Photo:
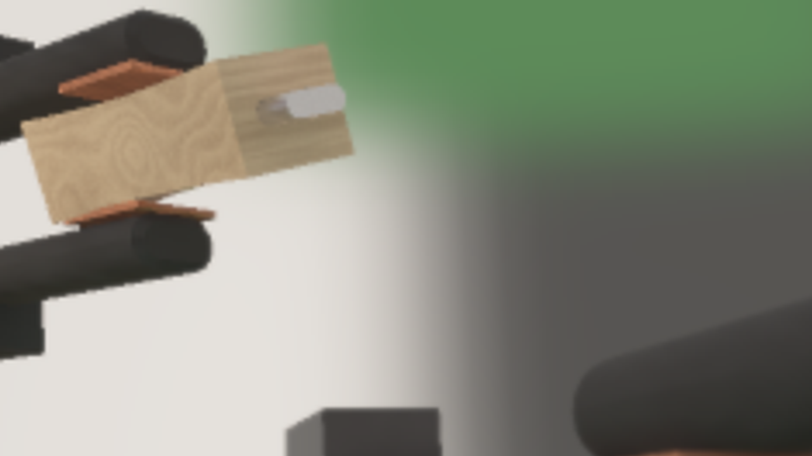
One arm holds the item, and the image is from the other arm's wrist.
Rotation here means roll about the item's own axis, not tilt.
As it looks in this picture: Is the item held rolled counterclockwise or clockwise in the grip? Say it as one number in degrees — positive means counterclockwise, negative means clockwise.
18

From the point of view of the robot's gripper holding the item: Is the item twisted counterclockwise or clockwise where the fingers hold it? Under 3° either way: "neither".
Clockwise

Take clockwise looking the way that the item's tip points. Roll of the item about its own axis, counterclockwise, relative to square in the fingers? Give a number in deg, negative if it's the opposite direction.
-18

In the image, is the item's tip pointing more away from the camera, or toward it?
Toward
